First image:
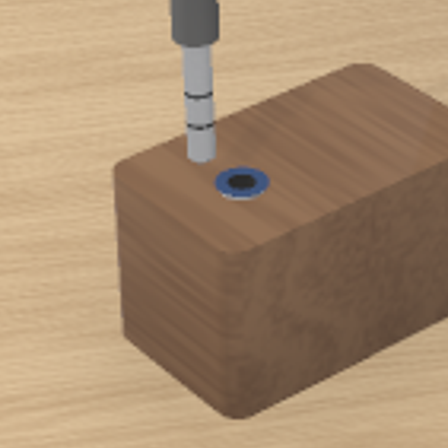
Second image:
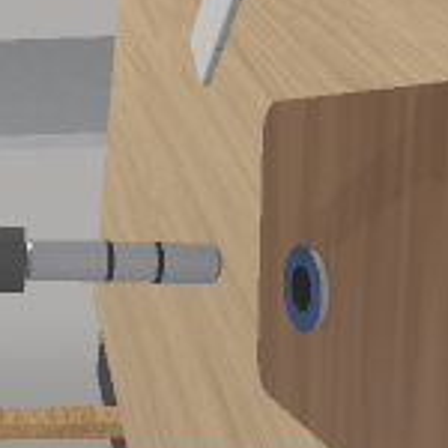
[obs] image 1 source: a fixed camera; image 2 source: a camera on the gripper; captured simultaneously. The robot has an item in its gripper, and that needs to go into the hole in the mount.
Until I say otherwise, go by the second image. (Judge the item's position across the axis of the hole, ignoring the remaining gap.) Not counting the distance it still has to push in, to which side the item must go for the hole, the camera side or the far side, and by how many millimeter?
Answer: To the camera side, 9 mm.
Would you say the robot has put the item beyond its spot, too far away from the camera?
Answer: Yes
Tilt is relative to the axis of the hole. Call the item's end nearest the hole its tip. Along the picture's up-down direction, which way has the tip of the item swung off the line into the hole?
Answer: Downward
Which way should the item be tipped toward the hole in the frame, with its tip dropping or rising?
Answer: rising
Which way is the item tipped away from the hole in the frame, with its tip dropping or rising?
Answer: dropping
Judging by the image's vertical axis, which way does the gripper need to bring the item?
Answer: Down
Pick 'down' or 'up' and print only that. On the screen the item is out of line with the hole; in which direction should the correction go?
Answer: down
